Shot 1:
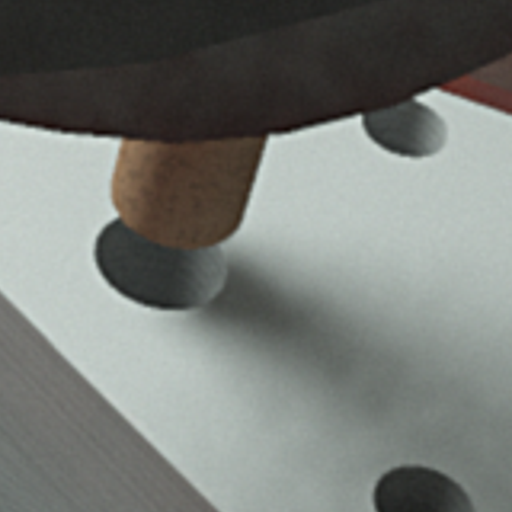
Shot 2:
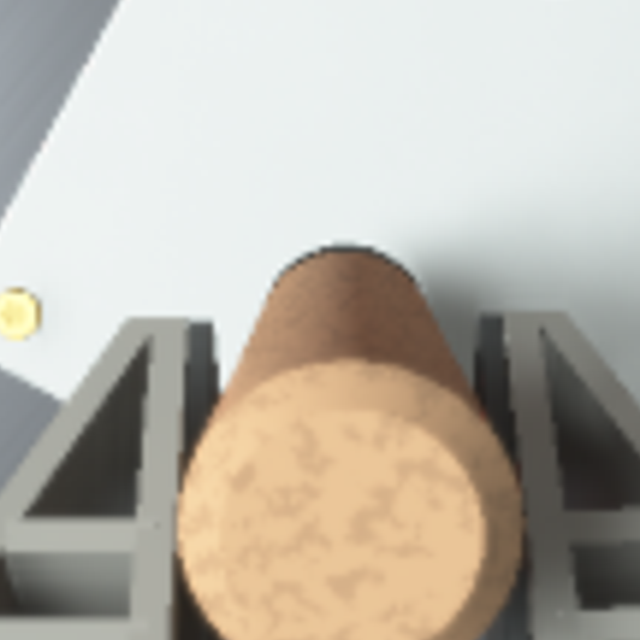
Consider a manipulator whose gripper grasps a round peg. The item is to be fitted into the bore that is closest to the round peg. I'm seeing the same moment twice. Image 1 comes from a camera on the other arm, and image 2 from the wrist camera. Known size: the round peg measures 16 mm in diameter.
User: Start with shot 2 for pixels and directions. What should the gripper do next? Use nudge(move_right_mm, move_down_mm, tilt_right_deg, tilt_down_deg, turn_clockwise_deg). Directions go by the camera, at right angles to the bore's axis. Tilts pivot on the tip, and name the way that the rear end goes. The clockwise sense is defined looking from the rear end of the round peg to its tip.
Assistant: nudge(0.0, 0.0, 0, 0, 0)
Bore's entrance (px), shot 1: x=160, y=259
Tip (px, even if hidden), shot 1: x=174, y=209
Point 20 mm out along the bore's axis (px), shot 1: x=192, y=142
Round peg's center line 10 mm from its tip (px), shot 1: x=190, y=150
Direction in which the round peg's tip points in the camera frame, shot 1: [-0.08, 0.72, 0.69]
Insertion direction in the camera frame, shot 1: [-0.08, 0.72, 0.69]
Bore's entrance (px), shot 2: x=345, y=327
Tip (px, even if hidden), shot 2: x=345, y=336
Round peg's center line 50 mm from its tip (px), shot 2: x=347, y=415
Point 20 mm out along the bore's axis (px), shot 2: x=345, y=349
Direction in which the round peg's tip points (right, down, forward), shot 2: [-0.08, 0.12, 0.99]
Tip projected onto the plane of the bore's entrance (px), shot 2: x=345, y=327
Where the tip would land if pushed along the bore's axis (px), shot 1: x=160, y=259
